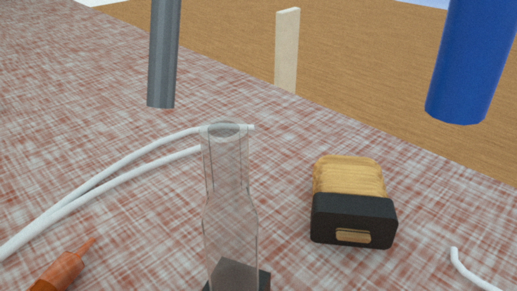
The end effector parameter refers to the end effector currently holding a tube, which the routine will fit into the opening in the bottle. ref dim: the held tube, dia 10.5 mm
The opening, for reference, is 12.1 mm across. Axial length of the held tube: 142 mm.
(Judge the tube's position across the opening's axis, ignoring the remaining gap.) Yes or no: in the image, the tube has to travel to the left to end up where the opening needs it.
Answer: No

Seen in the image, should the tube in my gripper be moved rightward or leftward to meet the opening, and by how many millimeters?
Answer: Rightward, 22.5 mm

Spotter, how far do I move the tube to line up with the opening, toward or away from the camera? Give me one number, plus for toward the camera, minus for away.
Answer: +13.0 mm

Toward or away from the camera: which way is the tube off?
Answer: Away from the camera

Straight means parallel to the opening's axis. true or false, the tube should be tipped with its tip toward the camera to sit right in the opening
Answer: false

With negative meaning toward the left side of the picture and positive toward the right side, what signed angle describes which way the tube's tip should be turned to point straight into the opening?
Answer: +11°

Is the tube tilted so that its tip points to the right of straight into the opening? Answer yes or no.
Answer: no

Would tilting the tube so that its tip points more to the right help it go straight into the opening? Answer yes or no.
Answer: yes
